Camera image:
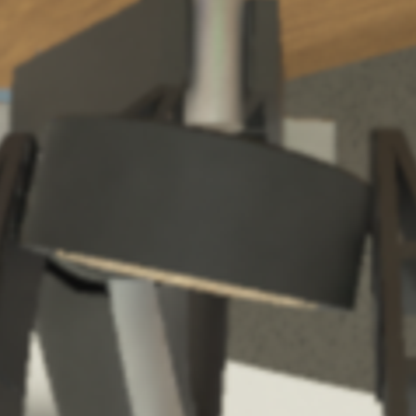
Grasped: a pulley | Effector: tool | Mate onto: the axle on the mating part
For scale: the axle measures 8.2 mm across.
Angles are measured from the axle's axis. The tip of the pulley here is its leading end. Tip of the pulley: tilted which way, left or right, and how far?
11.0° to the right

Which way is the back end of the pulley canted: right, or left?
It's canted left.
